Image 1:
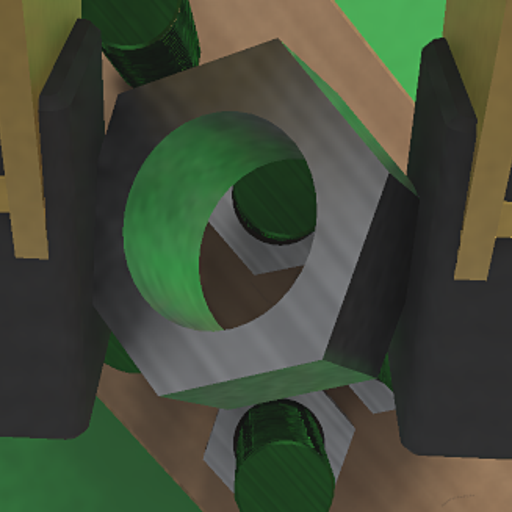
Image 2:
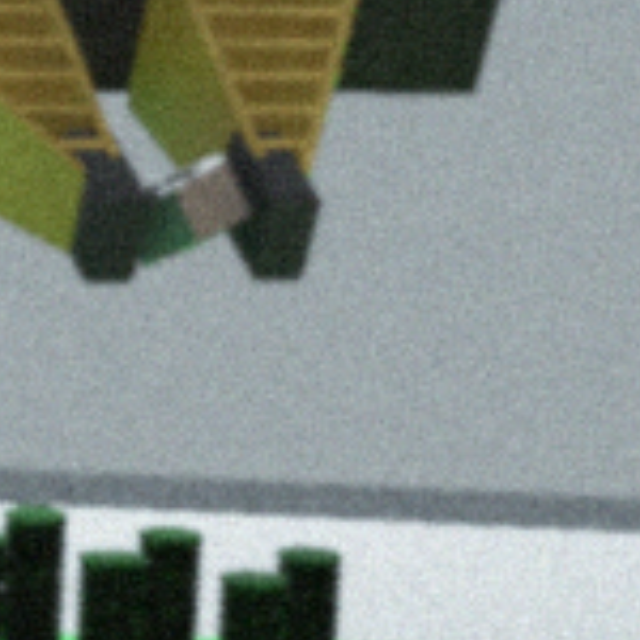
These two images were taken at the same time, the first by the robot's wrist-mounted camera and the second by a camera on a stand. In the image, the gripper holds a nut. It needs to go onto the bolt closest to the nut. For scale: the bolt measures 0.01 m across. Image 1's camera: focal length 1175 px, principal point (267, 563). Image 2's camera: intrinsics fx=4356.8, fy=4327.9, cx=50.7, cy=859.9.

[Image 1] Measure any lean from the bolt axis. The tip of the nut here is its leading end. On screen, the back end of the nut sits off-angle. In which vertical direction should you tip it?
Down
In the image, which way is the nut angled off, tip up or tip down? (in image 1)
Tip down
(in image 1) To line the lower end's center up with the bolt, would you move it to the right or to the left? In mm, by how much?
1.4 mm right
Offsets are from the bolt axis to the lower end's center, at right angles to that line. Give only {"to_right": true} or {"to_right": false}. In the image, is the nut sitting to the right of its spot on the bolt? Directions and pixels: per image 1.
{"to_right": false}
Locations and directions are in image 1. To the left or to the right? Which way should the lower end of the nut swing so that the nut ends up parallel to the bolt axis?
Left
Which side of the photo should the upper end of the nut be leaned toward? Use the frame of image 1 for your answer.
The right.
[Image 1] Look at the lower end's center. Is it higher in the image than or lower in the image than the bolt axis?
Lower
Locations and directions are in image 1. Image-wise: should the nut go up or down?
Up
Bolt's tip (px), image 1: (287, 182)
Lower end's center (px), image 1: (283, 256)
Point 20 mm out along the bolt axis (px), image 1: (294, 168)
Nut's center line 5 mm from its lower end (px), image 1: (246, 237)
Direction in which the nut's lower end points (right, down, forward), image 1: [0.41, -0.03, 0.91]
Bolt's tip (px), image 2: (170, 532)
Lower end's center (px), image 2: (195, 239)
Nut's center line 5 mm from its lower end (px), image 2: (179, 206)
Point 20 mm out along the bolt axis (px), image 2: (178, 391)
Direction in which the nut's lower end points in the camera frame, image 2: [0.43, 0.87, 0.22]
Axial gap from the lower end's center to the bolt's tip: 42.3 mm
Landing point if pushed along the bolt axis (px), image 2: (179, 541)
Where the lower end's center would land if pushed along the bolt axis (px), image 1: (272, 252)
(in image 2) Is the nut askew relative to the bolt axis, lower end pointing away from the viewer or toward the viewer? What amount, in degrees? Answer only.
1 degree toward
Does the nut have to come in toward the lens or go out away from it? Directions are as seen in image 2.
out
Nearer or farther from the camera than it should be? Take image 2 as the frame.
nearer
